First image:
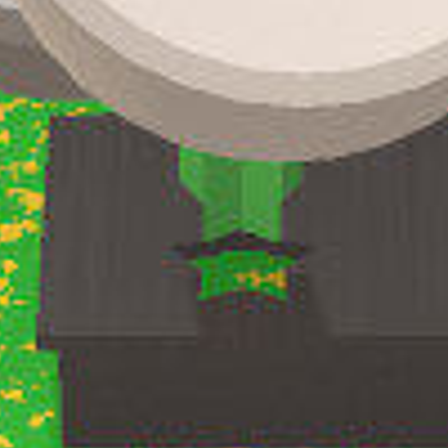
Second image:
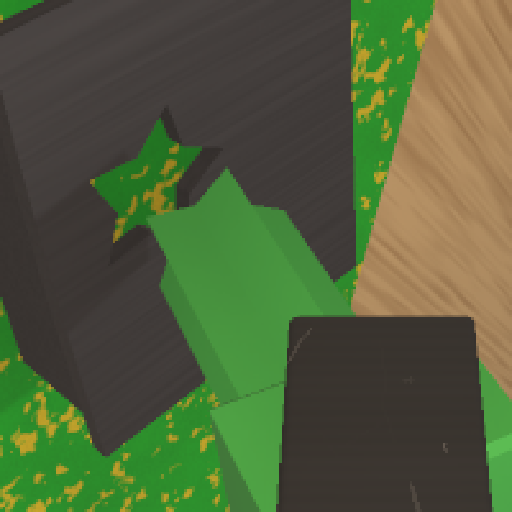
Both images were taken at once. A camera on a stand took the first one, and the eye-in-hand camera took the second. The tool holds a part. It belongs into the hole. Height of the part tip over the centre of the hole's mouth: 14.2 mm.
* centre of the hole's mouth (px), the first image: (243, 261)
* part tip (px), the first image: (240, 198)
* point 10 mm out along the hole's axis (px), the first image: (243, 212)
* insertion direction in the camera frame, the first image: [0.02, 0.70, 0.71]
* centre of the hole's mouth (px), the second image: (156, 189)
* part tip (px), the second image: (212, 233)
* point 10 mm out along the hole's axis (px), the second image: (202, 216)
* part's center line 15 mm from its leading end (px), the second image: (253, 303)
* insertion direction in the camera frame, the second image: [-0.75, -0.45, 0.48]
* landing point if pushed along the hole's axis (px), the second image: (146, 192)
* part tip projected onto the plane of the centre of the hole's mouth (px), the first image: (240, 267)

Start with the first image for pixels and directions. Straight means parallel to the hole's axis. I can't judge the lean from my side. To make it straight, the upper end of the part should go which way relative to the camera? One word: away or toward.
away

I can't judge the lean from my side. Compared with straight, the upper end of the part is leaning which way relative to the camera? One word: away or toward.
toward

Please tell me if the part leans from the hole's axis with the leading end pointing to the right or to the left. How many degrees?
1° left

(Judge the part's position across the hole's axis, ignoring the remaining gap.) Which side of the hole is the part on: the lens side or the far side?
the lens side
